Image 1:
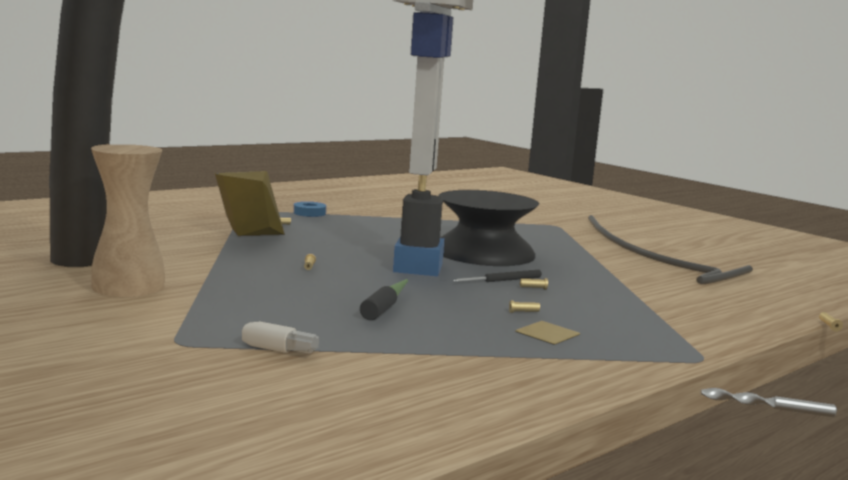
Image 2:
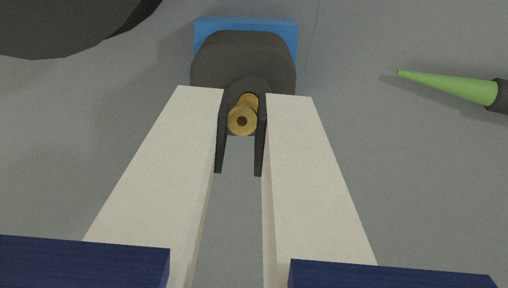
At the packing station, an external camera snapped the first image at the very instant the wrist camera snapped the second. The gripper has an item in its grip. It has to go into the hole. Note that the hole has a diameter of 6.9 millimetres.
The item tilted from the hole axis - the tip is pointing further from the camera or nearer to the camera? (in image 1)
nearer
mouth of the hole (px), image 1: [421, 190]
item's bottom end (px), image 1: [421, 190]
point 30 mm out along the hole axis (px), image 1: [424, 153]
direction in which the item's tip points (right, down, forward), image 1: [-0.09, 0.98, 0.16]
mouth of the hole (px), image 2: [248, 102]
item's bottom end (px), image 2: [248, 102]
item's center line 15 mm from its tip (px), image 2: [243, 115]
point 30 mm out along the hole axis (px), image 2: [247, 132]
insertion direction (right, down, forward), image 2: [0.01, -0.34, 0.94]
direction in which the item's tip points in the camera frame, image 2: [0.09, -0.33, 0.94]
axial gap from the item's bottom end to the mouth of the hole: 0.0004 m
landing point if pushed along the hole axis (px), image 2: [248, 102]
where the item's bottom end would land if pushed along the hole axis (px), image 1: [421, 190]
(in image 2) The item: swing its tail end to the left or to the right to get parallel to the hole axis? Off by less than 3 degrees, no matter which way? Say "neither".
right
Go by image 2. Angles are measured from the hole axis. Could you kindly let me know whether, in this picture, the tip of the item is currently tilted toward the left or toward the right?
The tip is tilted toward the right.
